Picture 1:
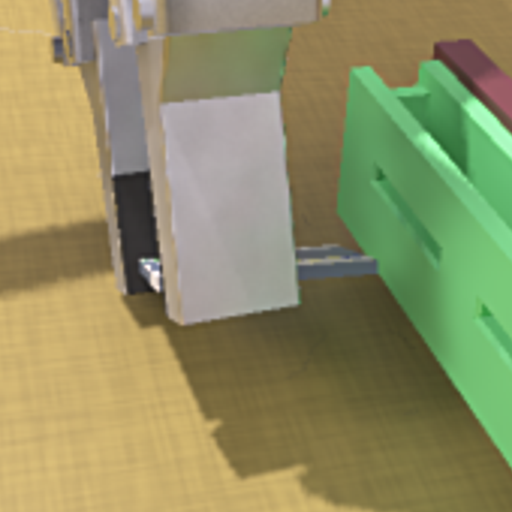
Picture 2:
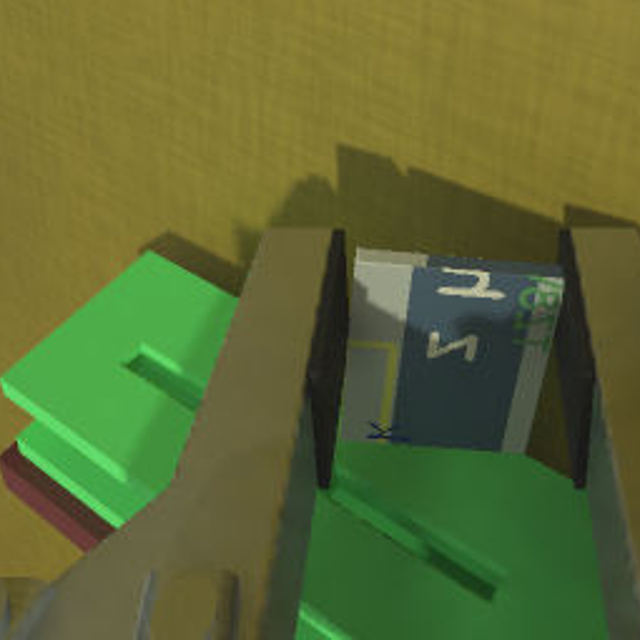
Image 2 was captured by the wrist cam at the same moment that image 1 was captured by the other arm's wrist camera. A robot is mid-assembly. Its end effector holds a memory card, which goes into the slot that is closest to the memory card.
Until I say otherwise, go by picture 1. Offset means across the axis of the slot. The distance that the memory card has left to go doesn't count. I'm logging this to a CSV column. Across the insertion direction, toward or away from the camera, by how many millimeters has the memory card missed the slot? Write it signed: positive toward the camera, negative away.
-3.7

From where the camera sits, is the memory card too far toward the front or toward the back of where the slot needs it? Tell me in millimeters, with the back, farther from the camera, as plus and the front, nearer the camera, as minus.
+3.7 mm

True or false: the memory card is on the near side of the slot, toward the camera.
False

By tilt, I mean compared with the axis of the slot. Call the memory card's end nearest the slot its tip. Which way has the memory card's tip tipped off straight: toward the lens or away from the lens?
Toward the lens, by 6.2°.

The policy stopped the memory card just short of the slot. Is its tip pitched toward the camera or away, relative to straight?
Its tip is pitched toward the camera.

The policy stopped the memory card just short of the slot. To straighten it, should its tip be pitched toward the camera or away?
Its tip should be pitched away from the camera.

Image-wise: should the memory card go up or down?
Up

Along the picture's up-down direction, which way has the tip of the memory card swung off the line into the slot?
Downward

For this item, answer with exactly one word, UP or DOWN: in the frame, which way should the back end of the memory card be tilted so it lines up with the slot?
DOWN

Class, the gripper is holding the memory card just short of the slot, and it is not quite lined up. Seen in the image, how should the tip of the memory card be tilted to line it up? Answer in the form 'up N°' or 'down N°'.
up 4.4°
